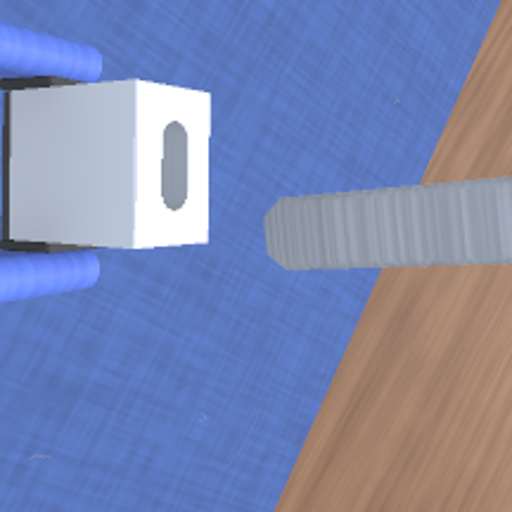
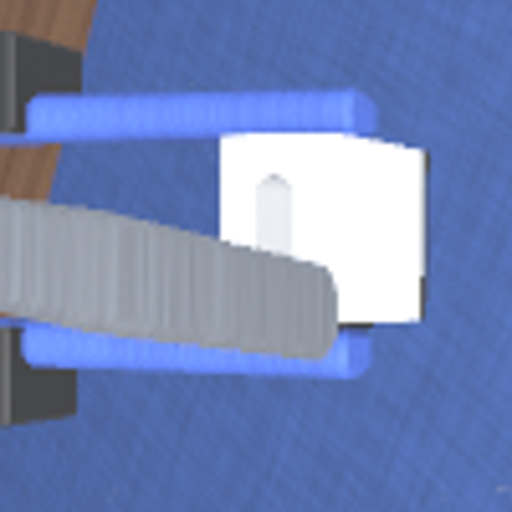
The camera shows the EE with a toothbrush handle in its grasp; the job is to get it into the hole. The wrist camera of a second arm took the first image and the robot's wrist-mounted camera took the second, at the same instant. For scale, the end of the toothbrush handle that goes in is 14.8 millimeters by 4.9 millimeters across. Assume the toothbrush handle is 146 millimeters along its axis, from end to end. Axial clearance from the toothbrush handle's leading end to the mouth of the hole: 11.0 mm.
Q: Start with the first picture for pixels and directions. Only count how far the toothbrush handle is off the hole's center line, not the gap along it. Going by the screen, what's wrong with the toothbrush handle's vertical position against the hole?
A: It's low
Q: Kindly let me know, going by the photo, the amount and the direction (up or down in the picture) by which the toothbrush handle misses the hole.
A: Down, 13.3 mm
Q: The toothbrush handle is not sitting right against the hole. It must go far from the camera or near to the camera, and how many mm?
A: Near to the camera, by 16.8 mm.
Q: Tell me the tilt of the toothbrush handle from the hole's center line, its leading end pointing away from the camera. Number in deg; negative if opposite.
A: 0
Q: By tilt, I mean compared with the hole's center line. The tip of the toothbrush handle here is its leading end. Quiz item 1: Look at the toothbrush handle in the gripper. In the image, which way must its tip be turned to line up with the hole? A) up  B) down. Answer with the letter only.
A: A
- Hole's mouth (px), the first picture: (175, 165)
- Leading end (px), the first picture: (269, 234)
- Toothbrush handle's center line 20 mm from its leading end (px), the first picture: (355, 229)
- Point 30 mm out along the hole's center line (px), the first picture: (306, 165)
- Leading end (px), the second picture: (329, 314)
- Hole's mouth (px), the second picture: (272, 227)
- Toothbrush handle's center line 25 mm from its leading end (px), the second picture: (246, 299)
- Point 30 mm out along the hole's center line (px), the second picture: (170, 219)
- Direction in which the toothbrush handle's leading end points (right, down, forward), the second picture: [0.42, 0.10, 0.90]
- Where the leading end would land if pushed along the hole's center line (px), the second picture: (361, 313)
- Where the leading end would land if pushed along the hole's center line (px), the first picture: (227, 232)
